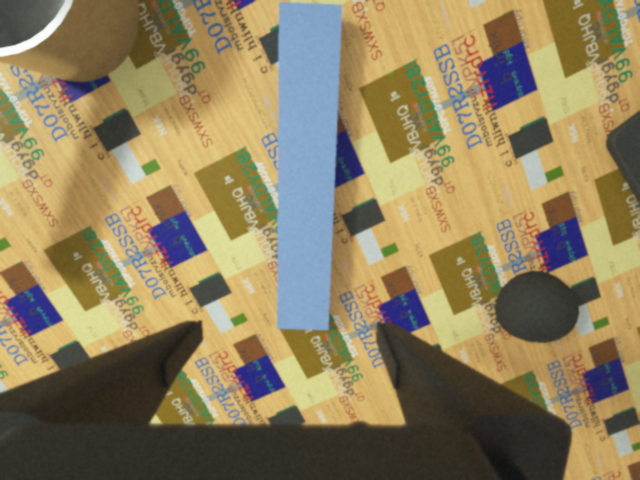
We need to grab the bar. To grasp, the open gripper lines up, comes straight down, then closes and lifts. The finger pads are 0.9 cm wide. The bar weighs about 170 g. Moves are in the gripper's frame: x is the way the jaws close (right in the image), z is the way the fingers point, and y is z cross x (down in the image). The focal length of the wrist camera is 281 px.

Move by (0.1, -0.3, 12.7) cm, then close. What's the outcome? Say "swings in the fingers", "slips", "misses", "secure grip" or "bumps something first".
secure grip
